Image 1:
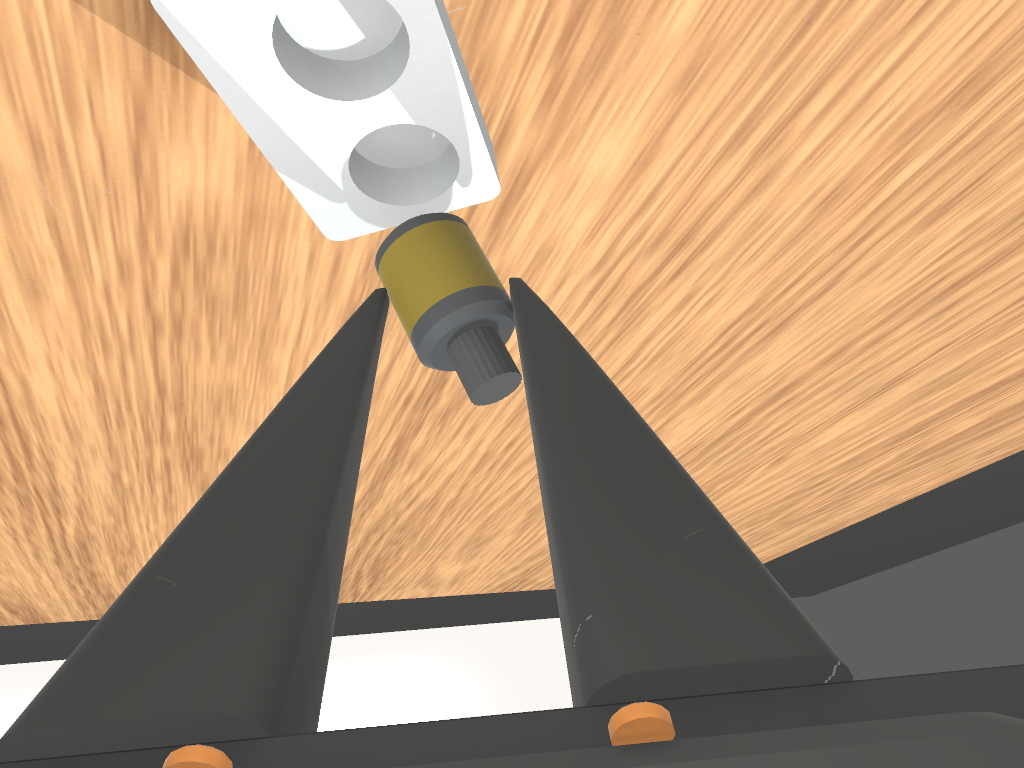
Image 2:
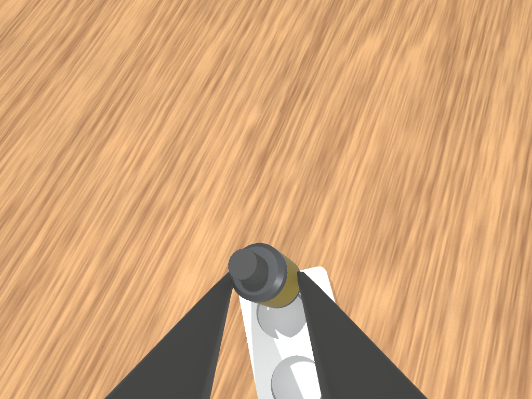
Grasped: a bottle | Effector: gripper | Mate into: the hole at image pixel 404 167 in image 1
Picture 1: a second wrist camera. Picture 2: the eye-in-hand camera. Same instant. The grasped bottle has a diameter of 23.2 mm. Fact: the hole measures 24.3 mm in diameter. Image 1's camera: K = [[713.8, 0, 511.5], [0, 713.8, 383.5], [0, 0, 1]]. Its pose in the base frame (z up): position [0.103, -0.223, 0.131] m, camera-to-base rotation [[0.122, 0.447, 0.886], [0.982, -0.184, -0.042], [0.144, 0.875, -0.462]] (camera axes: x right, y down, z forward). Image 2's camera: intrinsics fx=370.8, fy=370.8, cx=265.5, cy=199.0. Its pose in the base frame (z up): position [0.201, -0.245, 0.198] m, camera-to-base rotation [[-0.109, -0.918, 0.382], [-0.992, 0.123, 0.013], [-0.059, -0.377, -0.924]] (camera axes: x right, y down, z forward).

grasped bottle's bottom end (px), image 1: (420, 244)
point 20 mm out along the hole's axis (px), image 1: (412, 238)
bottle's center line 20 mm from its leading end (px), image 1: (455, 311)
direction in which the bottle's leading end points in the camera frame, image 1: [-0.43, -0.80, 0.42]
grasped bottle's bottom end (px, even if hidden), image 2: (278, 282)
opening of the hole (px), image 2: (281, 312)
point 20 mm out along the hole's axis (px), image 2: (280, 307)
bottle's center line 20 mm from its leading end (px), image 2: (263, 274)
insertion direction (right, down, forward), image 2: [0.06, 0.38, 0.92]
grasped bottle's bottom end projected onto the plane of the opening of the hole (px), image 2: (279, 286)
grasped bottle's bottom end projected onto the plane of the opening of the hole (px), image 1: (415, 203)
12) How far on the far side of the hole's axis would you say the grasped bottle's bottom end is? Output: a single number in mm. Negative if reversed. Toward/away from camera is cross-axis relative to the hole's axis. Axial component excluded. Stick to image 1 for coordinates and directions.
11.7
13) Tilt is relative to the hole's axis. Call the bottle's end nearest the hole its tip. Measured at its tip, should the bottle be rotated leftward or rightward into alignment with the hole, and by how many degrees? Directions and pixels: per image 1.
Rightward, 17°
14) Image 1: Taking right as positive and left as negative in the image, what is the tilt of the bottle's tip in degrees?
-17°
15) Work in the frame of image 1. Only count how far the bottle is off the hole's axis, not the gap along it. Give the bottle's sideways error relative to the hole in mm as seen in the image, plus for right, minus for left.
+1.6 mm
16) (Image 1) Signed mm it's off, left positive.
-1.6 mm
